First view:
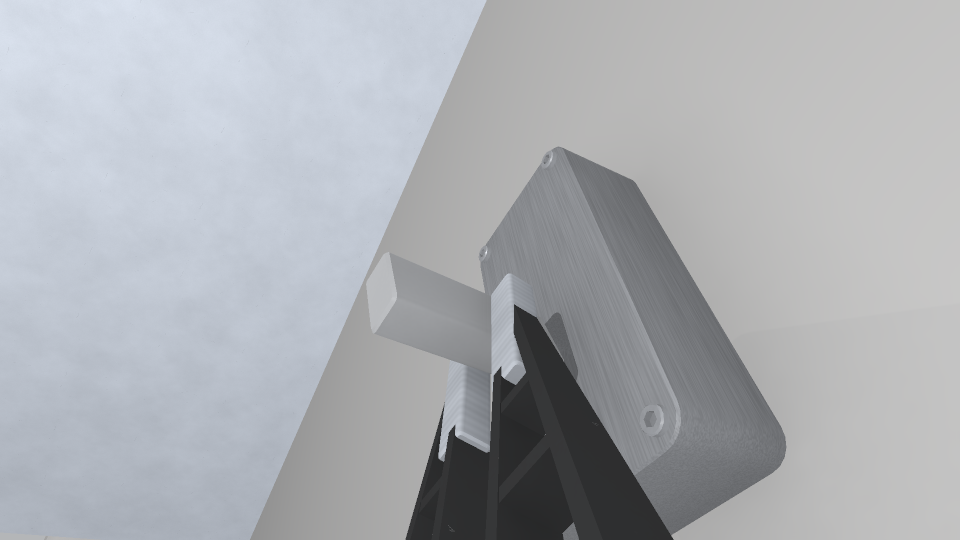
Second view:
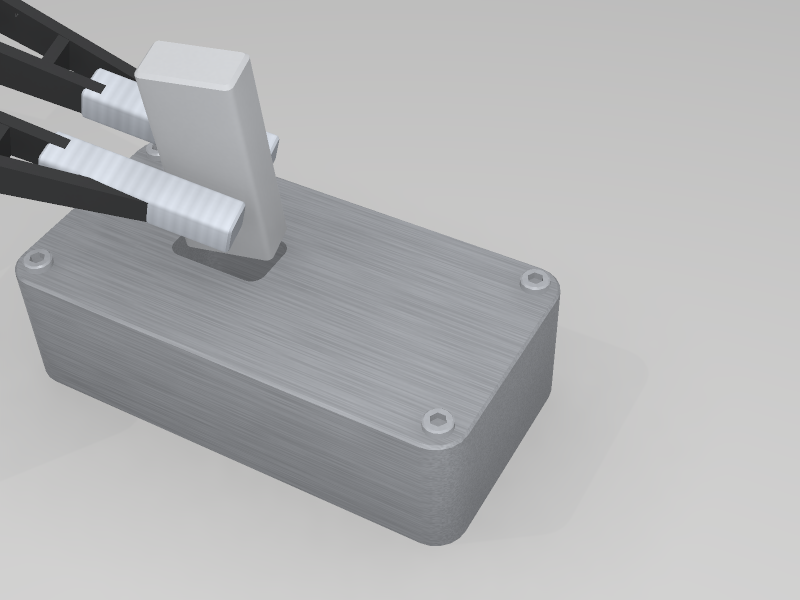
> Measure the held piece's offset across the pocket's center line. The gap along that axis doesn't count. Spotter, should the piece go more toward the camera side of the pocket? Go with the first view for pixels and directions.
Yes

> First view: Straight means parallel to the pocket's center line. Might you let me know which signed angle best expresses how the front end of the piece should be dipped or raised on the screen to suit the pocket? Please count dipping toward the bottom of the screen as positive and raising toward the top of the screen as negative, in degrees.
-5°

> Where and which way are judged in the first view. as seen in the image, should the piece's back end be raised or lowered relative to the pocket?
it should be lowered.

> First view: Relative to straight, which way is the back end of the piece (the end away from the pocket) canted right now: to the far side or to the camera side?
Camera side

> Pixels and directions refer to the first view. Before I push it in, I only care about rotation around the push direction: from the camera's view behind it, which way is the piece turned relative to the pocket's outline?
Counterclockwise

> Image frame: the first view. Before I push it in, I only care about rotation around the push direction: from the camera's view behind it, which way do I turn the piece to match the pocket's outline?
Clockwise
